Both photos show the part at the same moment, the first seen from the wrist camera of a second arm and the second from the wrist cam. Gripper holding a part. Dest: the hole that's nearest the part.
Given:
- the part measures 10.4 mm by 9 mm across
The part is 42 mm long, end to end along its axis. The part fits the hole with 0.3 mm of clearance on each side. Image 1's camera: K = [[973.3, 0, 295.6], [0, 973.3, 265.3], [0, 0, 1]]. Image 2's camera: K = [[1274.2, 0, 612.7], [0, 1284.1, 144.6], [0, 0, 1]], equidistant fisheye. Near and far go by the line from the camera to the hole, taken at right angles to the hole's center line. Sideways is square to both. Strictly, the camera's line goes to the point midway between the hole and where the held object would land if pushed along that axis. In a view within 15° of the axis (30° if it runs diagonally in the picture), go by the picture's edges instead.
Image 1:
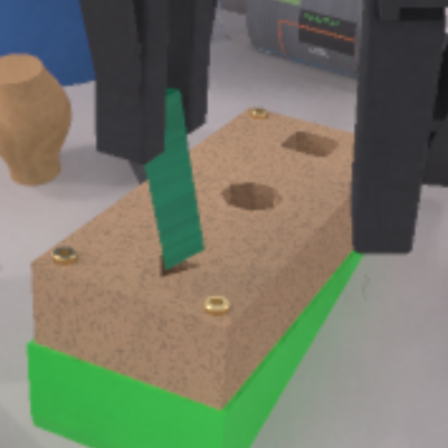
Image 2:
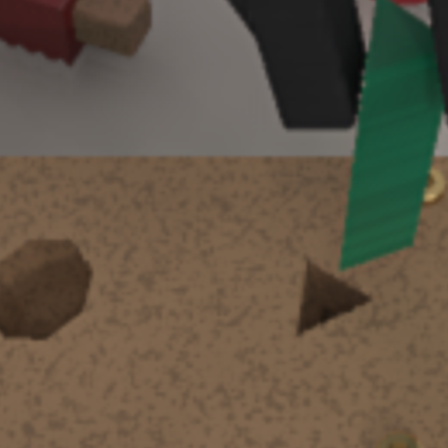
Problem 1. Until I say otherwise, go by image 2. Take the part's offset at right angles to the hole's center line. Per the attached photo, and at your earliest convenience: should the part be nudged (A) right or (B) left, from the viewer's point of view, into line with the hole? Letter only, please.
B

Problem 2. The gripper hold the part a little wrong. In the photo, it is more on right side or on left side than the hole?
Right side

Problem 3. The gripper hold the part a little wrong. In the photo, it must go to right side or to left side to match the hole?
Left side

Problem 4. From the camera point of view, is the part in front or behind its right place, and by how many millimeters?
Behind, 1.4 mm

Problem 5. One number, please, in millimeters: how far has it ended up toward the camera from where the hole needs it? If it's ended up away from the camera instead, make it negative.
-1.4 mm

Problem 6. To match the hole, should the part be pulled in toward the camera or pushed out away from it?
Pulled in

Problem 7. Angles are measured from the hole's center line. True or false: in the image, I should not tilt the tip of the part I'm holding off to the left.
True

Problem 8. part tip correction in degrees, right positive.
11.6

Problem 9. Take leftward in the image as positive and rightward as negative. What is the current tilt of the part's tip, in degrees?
11.6°

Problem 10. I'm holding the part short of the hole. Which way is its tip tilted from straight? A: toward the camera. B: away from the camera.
B

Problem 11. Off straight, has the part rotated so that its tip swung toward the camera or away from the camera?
Away from the camera
